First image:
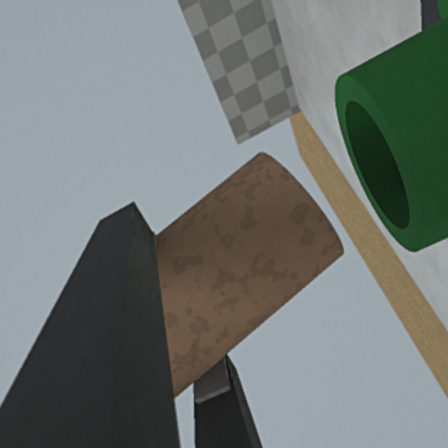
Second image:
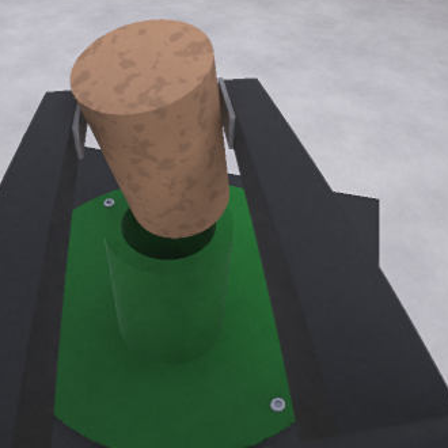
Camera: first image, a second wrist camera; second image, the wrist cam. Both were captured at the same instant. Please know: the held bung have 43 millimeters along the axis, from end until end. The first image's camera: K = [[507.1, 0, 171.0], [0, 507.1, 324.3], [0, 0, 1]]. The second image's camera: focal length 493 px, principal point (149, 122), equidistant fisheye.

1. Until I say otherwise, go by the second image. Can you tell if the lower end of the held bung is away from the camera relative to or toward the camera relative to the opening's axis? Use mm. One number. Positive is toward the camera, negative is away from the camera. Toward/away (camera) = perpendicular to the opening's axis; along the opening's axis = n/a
6
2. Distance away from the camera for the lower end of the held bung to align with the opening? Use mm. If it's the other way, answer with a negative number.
6
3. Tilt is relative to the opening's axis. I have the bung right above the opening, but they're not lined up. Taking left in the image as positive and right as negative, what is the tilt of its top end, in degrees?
10°
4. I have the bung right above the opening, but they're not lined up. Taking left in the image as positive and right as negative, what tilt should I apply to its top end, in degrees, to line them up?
-10°
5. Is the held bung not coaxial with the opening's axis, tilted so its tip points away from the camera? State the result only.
yes
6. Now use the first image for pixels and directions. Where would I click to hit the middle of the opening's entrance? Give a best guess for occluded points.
(375, 167)
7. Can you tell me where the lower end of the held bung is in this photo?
(300, 204)
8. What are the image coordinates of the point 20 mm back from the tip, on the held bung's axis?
(218, 272)
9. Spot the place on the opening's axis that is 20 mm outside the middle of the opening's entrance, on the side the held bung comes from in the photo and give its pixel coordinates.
(280, 214)
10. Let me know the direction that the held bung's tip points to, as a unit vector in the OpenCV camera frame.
[0.76, -0.63, -0.15]
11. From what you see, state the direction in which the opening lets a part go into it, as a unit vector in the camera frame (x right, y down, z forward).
[0.88, -0.41, -0.22]
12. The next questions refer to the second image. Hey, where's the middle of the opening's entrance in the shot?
(168, 223)
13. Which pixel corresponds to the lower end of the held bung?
(180, 195)
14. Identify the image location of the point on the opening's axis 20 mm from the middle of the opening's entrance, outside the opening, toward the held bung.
(166, 169)
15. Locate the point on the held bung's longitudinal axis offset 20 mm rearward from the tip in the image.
(164, 143)
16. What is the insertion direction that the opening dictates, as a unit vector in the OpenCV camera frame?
[0.05, 0.83, 0.56]
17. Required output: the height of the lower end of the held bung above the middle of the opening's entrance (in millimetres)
16 mm
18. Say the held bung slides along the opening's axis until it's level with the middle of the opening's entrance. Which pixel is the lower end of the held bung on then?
(180, 239)
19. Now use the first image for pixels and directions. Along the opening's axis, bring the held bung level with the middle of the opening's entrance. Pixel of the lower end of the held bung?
(384, 162)
